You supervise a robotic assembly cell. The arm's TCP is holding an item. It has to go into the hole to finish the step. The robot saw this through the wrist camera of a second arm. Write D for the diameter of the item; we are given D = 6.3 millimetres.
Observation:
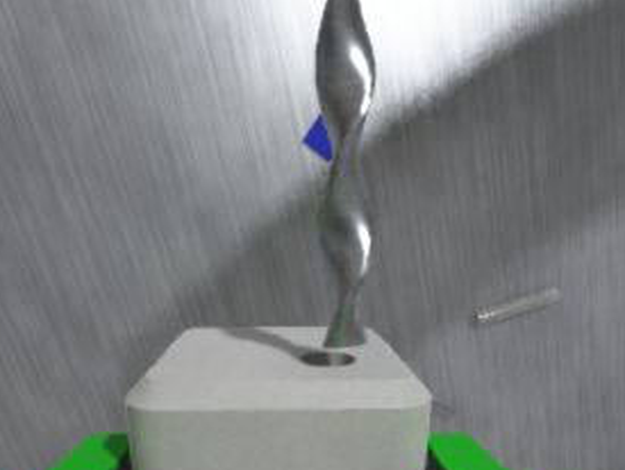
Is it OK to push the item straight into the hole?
No. Swing the item's back end 4° towards the camera, pivoting on its leading end. Shift the item 2.0 mm left and 3.2 mm away from the camera. Then slide it straight in.

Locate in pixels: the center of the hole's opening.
[328, 358]

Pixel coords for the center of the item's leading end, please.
[345, 344]

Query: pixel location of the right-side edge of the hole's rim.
[356, 359]

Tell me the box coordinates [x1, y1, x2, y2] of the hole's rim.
[300, 351, 356, 366]

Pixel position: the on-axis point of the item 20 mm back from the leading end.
[345, 159]

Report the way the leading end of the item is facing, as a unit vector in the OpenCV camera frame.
[0.03, 0.98, 0.21]

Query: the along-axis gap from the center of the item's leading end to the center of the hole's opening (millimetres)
2.7 mm

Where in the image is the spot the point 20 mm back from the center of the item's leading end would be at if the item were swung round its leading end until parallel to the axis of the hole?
[351, 157]

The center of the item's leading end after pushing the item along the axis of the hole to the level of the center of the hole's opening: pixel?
[345, 366]
